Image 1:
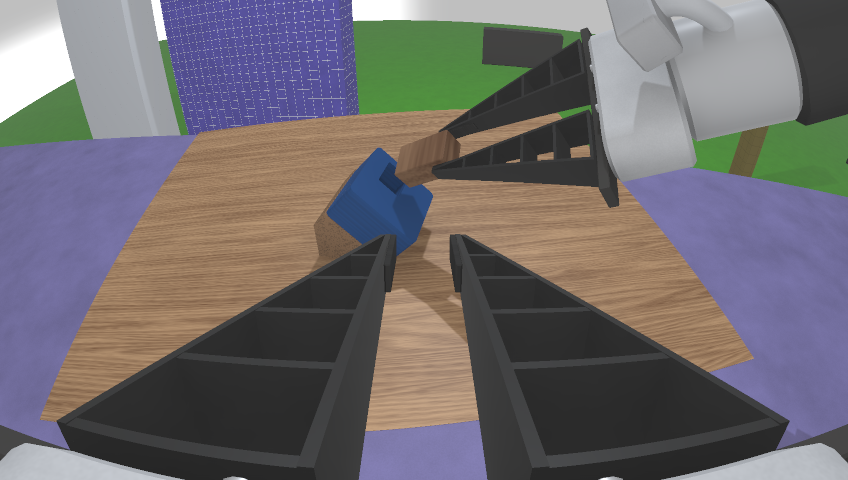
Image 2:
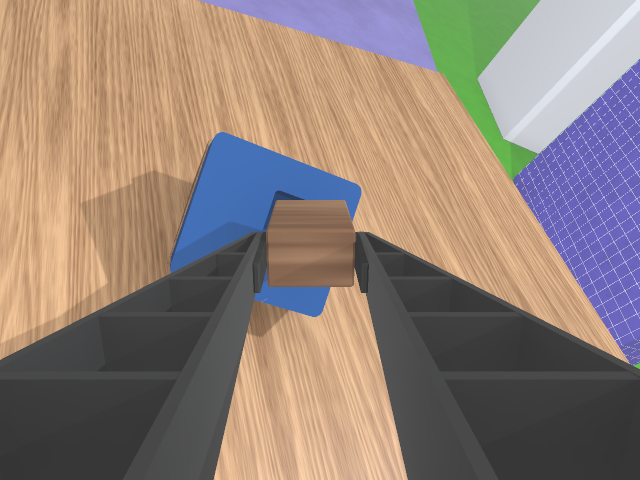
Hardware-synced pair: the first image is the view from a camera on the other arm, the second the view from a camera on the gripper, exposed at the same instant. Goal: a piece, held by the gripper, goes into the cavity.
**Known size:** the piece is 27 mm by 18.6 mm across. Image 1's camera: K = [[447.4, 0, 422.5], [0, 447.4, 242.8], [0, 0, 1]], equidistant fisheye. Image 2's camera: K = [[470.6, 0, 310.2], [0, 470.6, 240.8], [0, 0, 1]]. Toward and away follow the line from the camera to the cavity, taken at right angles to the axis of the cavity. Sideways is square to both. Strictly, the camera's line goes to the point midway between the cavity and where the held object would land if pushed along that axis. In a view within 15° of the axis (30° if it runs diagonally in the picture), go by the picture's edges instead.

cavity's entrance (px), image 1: x=393, y=179
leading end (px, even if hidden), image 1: x=404, y=167
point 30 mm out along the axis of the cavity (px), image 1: x=419, y=155
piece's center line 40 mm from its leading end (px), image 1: x=449, y=152
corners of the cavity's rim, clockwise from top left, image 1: x=389, y=161, x=408, y=178, x=398, y=197, x=378, y=179
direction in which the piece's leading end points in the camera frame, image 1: [-0.79, 0.16, 0.59]
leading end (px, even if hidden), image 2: x=310, y=222
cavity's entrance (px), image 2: x=300, y=223
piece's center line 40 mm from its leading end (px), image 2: x=310, y=256
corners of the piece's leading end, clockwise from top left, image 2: x=277, y=201, x=343, y=201, x=342, y=243, x=278, y=243
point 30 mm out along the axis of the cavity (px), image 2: x=321, y=226
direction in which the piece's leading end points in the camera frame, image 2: [0.00, -0.30, 0.95]
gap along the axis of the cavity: 14 mm
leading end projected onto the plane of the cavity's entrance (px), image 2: x=301, y=221
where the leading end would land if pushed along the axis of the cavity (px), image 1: x=393, y=178
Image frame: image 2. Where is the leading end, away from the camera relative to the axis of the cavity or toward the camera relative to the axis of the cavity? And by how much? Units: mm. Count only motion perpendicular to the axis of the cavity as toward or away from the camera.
0 mm
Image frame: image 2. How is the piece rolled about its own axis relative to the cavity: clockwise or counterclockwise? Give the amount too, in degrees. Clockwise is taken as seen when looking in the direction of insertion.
counterclockwise, 21°
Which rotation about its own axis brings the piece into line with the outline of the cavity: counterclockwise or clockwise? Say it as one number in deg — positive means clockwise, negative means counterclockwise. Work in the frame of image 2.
21
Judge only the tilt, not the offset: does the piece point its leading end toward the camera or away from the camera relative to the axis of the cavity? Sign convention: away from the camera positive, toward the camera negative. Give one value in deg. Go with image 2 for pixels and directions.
14
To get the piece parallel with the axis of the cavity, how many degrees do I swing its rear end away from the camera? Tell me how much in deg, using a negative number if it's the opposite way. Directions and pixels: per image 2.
14
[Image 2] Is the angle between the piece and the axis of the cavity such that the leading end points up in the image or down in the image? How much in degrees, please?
up, 15°
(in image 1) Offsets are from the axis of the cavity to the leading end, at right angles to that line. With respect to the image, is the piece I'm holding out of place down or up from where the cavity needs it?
up
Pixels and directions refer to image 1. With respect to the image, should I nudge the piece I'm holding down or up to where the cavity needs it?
down
